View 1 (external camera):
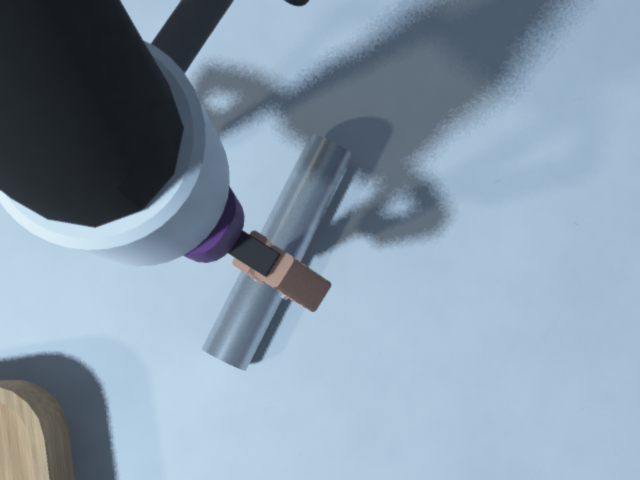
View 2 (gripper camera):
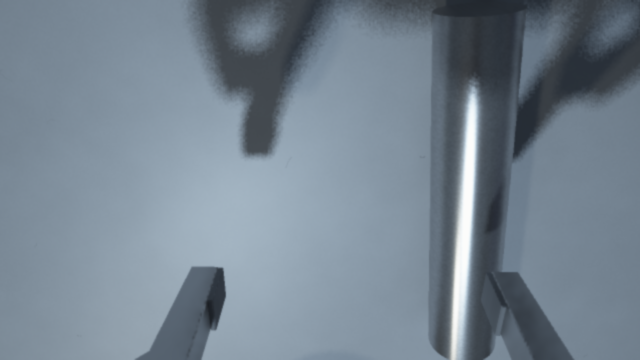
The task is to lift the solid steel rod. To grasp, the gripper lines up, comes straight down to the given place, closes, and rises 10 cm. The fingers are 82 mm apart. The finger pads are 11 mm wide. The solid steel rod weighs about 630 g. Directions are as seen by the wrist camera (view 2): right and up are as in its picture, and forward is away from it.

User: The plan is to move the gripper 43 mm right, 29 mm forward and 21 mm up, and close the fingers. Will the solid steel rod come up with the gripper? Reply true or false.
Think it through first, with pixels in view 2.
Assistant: Open fingertips: [354, 209] and [572, 212]
Their height above the table: 11 mm
Way in: clear.
The fingers overlap it by 16 mm from their tips.
Width at the pads: 28 mm
Once gripped, the pads press on it about 5° from head-on.
Weight: about 630 g
Center of mass: [468, 200], 6 mm horizontally from the middle of where it's gripped
The pads can hold that.
Answer: true

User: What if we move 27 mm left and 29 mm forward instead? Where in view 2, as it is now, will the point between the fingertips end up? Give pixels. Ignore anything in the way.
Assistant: [276, 267]

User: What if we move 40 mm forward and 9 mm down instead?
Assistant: [346, 284]

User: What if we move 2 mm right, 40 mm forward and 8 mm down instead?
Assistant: [350, 282]

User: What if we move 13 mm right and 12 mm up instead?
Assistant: [393, 246]

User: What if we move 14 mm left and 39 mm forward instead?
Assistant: [312, 263]

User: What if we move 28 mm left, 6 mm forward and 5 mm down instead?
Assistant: [266, 295]

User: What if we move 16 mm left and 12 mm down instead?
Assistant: [303, 322]
